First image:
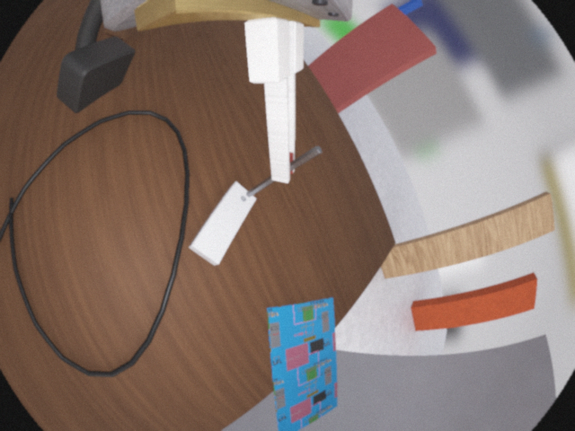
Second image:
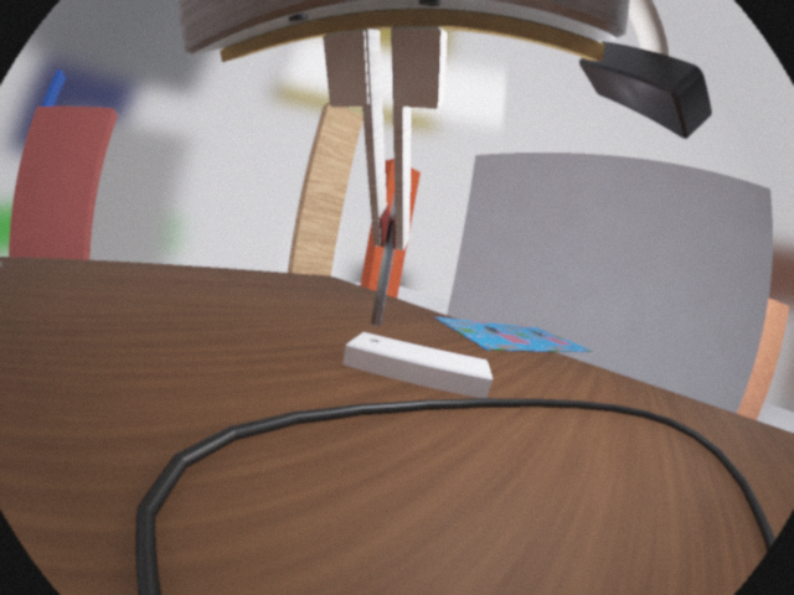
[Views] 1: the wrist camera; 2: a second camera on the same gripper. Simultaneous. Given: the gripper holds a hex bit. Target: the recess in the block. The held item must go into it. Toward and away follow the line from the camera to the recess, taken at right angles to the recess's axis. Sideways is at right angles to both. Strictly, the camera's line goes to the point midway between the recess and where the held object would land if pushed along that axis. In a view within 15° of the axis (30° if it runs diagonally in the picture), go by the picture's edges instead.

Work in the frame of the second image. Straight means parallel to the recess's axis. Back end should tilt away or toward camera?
toward
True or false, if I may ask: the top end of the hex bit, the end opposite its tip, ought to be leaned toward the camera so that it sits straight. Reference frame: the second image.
True
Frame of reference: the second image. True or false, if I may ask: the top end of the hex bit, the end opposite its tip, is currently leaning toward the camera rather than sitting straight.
False
